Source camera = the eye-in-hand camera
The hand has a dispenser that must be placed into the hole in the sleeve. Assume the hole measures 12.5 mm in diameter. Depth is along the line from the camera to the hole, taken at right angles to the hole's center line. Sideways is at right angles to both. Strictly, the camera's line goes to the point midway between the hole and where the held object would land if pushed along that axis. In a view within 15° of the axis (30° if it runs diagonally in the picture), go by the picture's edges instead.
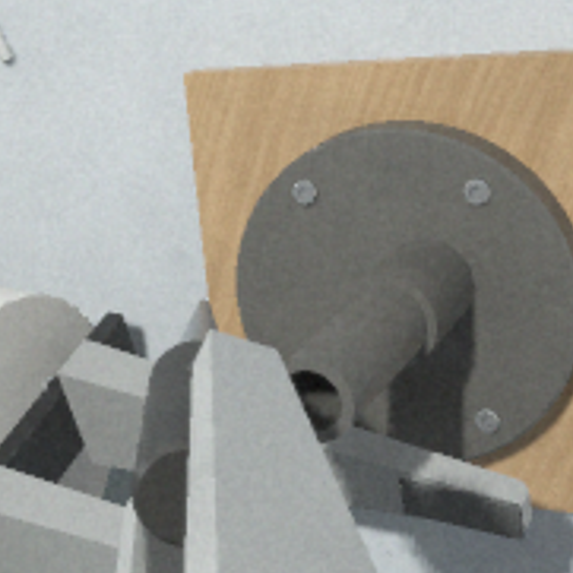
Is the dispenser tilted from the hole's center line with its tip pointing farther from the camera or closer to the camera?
Farther
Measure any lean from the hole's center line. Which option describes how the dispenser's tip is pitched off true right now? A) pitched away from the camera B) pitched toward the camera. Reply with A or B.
A
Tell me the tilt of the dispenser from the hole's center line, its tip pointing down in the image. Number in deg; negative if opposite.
-15
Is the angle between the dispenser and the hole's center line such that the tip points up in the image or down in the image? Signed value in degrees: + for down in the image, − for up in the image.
-15
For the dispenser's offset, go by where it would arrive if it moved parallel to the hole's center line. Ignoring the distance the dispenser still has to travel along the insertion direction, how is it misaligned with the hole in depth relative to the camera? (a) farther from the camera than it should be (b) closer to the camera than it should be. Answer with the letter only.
a
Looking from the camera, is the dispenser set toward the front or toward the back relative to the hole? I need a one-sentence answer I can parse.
It is set toward the back.
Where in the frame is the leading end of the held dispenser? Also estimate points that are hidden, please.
[203, 305]
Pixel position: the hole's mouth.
[310, 401]
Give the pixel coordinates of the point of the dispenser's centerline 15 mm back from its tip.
[201, 330]
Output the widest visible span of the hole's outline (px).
66
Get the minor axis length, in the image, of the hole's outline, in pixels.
56
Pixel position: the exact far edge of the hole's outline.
[288, 418]
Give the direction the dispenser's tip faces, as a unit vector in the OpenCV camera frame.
[0.11, -0.33, 0.94]
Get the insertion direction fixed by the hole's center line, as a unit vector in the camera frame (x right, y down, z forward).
[0.50, -0.35, 0.79]
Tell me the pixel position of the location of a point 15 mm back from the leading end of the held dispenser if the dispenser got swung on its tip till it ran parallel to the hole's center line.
[167, 331]
